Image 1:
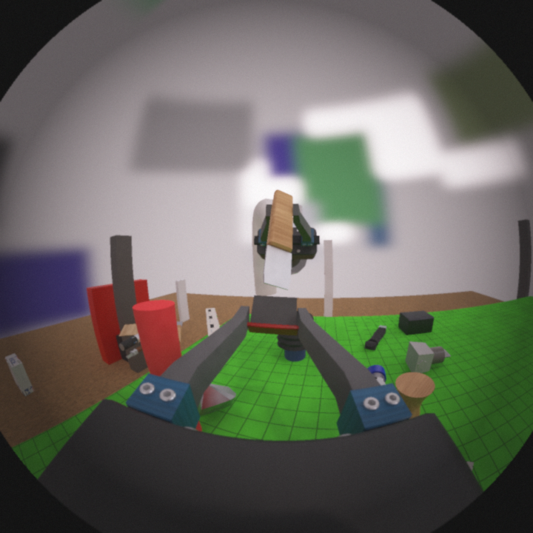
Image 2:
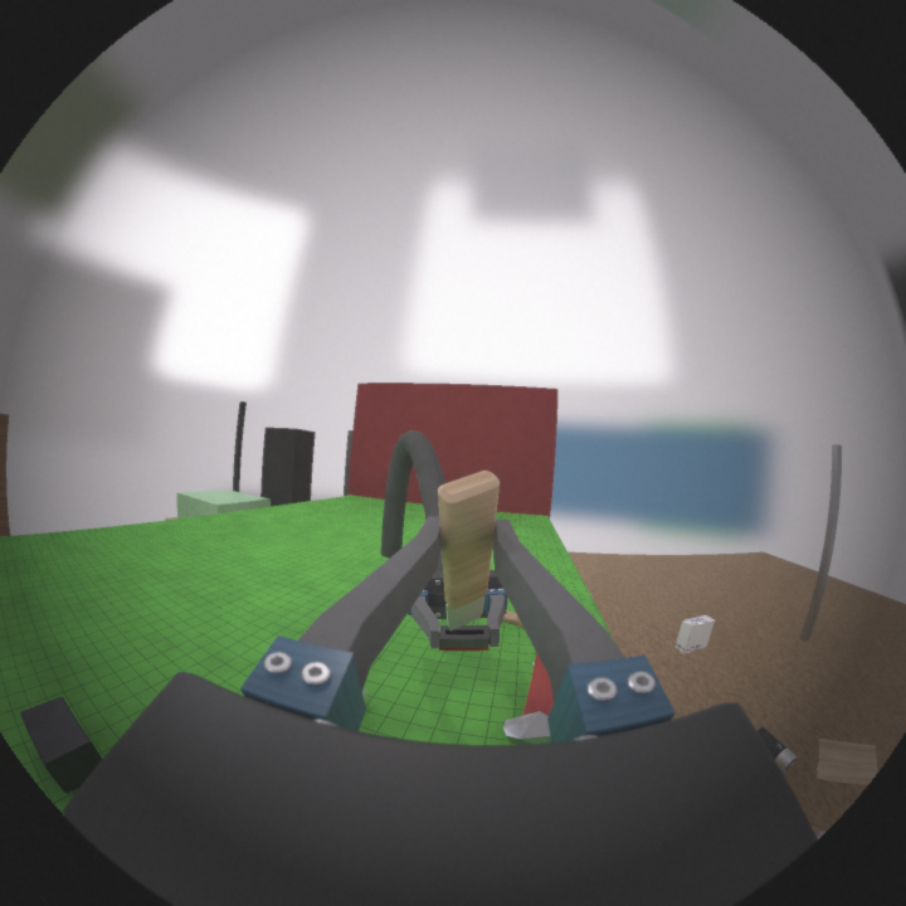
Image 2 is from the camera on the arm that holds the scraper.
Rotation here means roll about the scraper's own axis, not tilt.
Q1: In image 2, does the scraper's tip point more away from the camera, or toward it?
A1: away

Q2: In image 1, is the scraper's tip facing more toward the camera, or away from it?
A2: toward

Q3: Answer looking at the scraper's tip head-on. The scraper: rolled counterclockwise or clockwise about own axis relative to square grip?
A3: clockwise

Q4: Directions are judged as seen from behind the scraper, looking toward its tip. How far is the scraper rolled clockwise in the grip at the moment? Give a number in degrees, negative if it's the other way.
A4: -31
